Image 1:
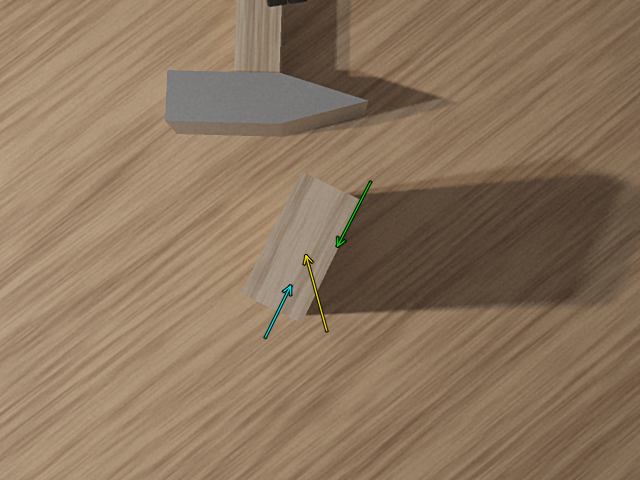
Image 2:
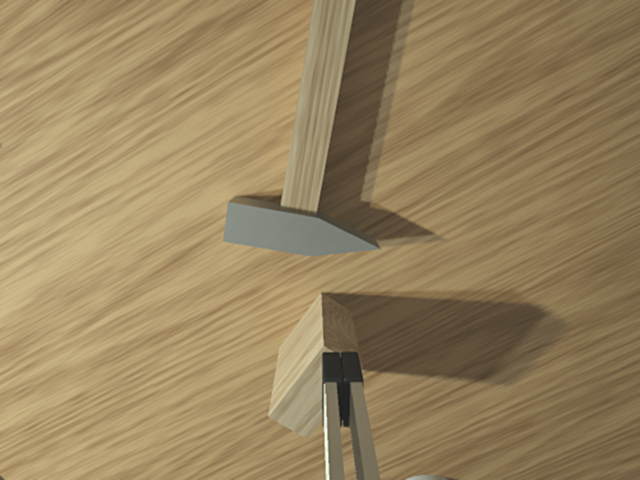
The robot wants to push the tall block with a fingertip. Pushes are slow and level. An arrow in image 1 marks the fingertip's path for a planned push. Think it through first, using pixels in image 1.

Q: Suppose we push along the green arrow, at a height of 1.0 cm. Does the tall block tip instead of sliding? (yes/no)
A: Center of mass: (303, 252)
Path: (370, 181) to (337, 246)
The push is 1.0 cm up, and the edge of the base is 3.6 cm past the center of mass.
Tipping takes table friction over about 3.6, and most tables have less.
Answer: no
